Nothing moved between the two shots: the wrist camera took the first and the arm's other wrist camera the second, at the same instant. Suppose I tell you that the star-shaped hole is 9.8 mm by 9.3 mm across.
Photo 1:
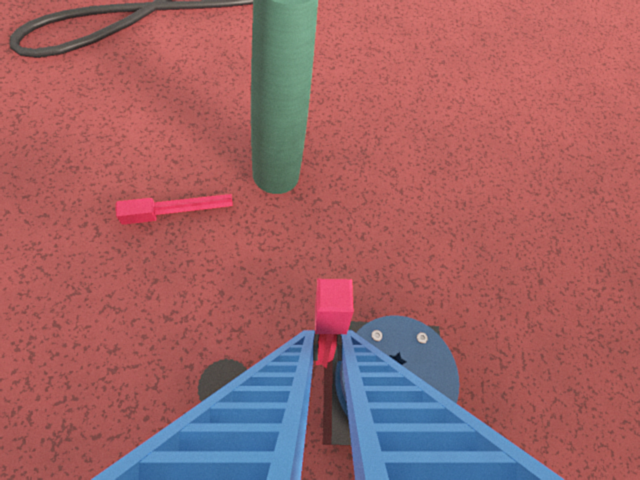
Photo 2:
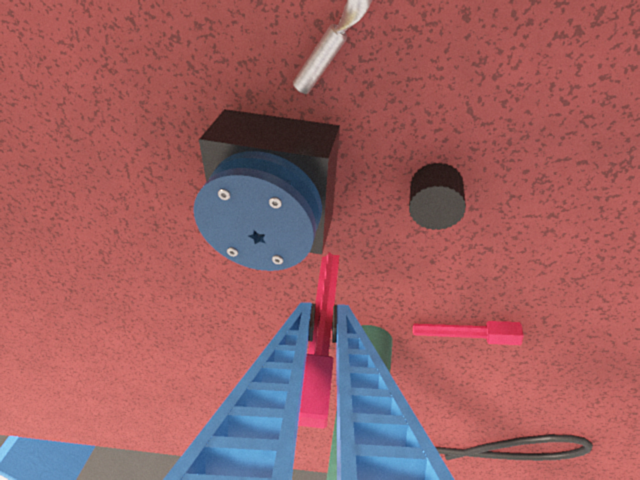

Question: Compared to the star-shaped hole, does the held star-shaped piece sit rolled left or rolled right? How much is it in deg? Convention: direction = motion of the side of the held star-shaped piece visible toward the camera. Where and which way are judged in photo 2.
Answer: Left, 1°
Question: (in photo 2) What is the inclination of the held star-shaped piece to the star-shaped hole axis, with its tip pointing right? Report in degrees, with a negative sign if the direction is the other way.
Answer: -6
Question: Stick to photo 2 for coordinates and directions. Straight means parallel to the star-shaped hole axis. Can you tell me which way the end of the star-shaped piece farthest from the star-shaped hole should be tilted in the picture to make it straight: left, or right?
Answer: Left
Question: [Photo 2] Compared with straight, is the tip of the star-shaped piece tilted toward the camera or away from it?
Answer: The tip is tilted 4° toward the camera.
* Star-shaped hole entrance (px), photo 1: (397, 361)
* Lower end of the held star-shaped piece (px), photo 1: (323, 359)
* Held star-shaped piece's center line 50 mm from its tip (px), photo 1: (330, 319)
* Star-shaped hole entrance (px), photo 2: (257, 237)
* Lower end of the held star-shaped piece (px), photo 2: (331, 257)
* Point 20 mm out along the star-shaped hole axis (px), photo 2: (243, 267)
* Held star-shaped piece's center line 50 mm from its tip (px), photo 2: (318, 360)
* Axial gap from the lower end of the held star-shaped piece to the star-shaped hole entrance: 6.6 mm
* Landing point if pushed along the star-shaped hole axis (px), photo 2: (334, 247)
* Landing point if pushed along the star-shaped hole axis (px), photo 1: (321, 362)
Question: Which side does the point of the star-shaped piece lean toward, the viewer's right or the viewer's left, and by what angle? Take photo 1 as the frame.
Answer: The viewer's right, 5°
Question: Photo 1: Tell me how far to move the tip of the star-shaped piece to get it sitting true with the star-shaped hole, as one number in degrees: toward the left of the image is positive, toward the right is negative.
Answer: 5°
